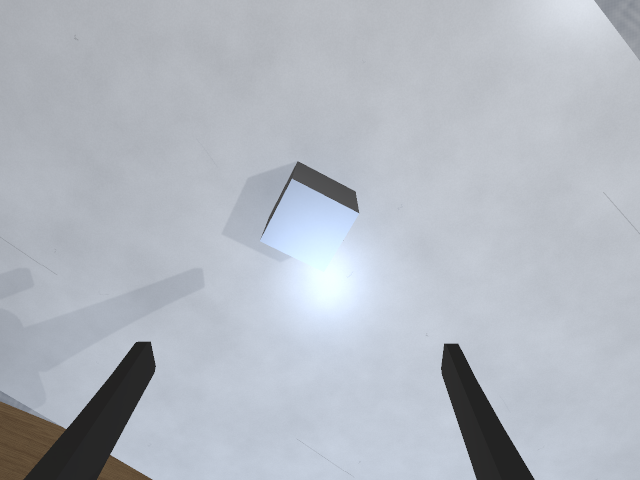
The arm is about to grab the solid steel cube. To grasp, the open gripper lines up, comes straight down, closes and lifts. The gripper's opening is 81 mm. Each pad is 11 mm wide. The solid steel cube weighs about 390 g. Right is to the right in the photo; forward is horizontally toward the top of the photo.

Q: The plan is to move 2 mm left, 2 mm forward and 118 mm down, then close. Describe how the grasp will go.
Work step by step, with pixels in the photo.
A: Open fingertips: (233, 208) and (385, 208)
Their height above the table: 18 mm
Way in: clear.
The fingers overlap it by 18 mm from their tips.
Width at the pads: 45 mm
Once gripped, the pads press on it about 10° from head-on.
Weight: about 390 g
Center of mass: (310, 214), 5 mm horizontally from the middle of where it's gripped
The pads can hold that.
Answer: It's held firmly, and lifts cleanly.

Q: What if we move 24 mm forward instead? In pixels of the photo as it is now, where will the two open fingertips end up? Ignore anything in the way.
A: (139, 278) and (453, 278)

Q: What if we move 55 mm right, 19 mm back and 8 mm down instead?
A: (344, 390) and (607, 393)
